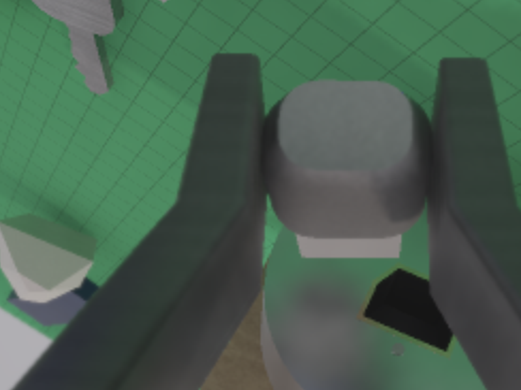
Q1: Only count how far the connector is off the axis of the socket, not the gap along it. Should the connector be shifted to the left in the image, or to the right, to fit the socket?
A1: It should be shifted to the right.
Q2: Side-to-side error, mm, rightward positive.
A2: -13.7 mm
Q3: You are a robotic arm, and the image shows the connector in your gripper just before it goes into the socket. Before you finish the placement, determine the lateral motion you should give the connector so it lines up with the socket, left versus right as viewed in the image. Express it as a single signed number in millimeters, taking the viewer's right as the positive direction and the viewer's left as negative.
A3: +13.7 mm
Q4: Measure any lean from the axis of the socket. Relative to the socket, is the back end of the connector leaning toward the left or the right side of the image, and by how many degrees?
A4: Toward the left side, 4 degrees
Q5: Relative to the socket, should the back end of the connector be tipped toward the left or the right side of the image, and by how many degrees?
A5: Toward the right side, 4 degrees
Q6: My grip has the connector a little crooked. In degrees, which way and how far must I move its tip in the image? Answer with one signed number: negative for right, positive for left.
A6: 4°
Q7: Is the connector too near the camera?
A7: No
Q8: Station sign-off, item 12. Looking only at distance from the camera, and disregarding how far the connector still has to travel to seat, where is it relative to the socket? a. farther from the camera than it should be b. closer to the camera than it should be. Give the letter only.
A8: a
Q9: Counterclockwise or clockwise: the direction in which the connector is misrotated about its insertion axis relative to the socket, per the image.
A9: counterclockwise
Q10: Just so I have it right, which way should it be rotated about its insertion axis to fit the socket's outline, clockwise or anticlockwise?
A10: Clockwise
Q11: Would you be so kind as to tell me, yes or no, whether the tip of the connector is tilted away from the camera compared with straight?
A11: Yes
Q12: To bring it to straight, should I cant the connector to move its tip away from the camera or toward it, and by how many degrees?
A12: Tip toward the camera, 9°
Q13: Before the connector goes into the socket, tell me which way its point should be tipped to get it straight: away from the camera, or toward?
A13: Toward
